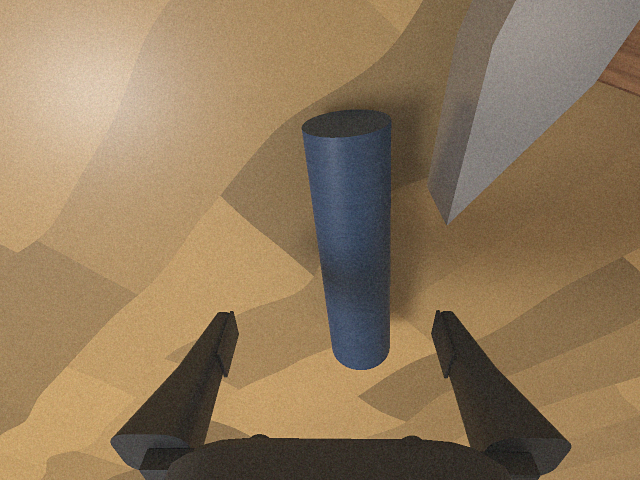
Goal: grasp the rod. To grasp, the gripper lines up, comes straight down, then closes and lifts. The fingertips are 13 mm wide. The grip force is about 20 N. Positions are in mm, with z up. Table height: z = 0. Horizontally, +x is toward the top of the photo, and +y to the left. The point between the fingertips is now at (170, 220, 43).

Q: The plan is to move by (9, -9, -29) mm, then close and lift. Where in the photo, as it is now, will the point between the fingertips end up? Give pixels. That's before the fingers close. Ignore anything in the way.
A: (354, 256)

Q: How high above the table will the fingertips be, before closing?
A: 14 mm

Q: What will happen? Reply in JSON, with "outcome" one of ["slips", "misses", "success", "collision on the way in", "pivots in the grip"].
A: {"outcome": "success"}
